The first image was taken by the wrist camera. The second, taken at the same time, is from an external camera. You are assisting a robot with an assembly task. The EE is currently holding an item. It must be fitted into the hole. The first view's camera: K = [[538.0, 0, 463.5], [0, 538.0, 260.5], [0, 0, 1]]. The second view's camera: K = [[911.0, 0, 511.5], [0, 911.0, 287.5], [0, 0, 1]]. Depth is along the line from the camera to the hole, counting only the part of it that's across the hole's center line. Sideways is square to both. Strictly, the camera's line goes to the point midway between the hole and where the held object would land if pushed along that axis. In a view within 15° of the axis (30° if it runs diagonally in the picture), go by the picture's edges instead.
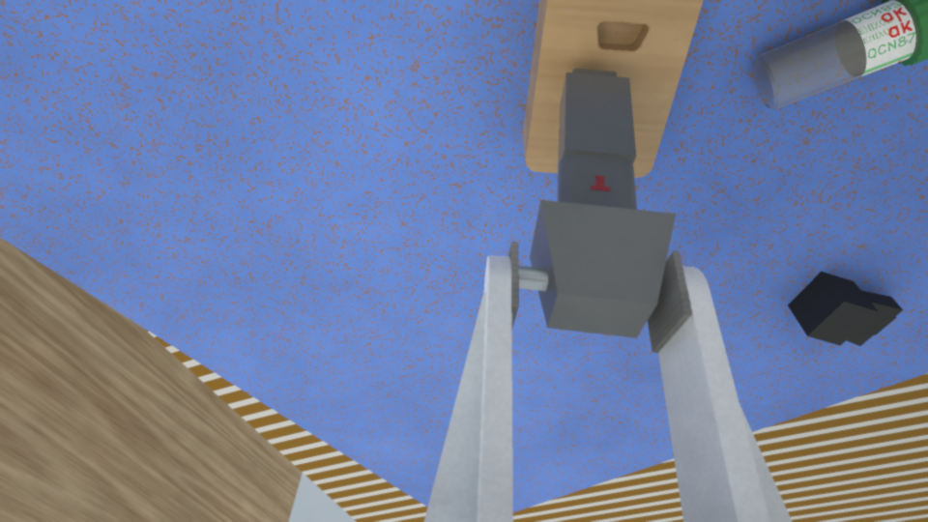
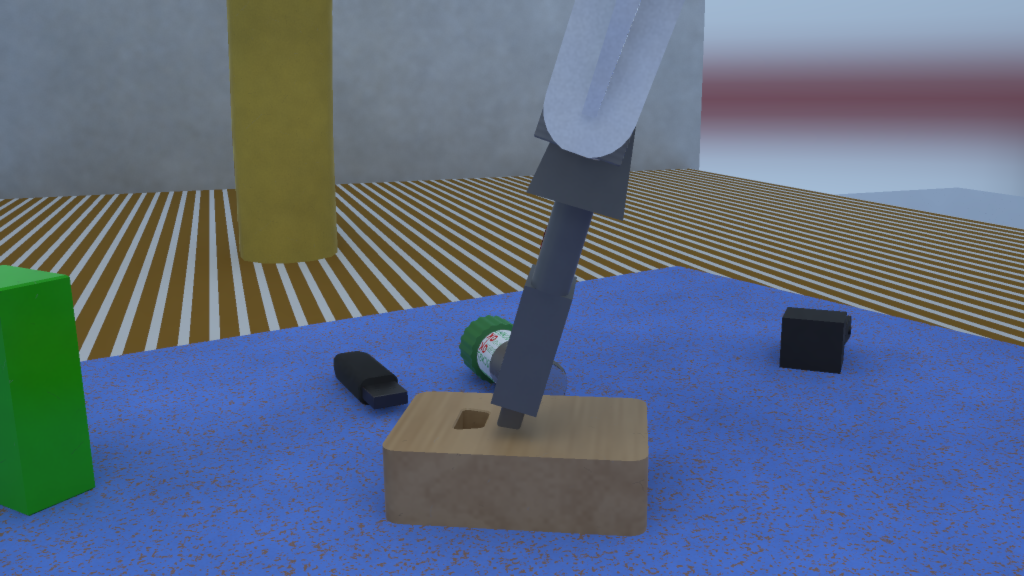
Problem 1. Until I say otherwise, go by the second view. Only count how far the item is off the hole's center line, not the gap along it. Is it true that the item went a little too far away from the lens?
No
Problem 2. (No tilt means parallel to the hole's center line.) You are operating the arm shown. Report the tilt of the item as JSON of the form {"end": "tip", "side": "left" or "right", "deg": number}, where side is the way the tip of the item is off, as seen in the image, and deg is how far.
{"end": "tip", "side": "left", "deg": 15}
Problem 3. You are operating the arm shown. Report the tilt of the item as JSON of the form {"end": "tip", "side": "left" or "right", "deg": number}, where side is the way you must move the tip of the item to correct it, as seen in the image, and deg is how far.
{"end": "tip", "side": "right", "deg": 15}
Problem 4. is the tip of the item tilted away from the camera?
yes
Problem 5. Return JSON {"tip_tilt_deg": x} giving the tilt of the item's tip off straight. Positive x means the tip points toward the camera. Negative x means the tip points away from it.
{"tip_tilt_deg": -7}
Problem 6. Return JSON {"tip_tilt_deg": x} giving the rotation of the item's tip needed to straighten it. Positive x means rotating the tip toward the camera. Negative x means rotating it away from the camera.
{"tip_tilt_deg": 7}
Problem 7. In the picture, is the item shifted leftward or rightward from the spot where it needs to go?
It's shifted rightward.
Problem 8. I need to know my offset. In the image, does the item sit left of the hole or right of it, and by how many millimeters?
Right of it, 10.1 mm
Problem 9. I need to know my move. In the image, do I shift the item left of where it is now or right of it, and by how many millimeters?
Left of it, 10.1 mm
